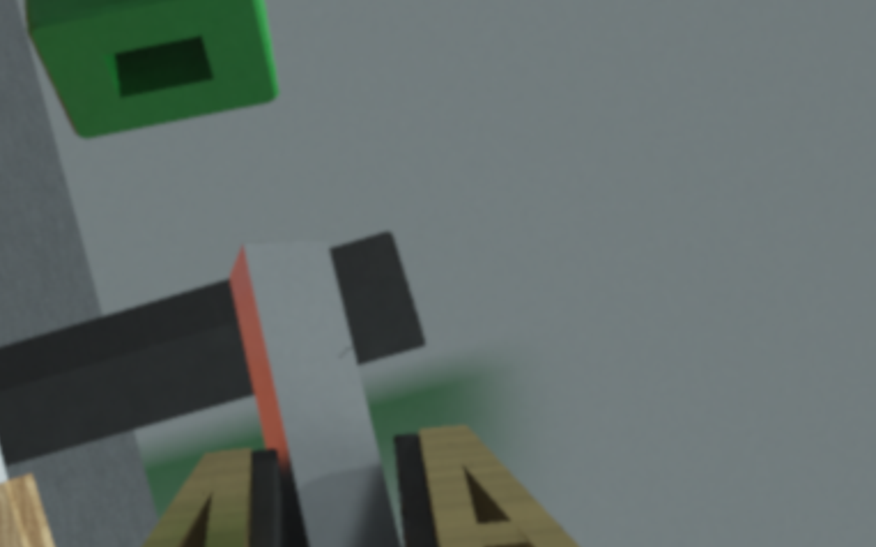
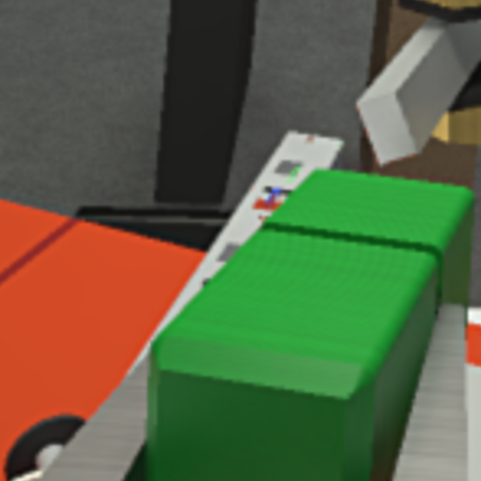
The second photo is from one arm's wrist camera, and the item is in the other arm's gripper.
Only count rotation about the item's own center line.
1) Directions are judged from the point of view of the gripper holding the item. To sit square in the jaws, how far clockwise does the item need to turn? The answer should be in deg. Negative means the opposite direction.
-21
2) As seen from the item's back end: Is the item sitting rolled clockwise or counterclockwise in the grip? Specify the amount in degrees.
21 deg clockwise
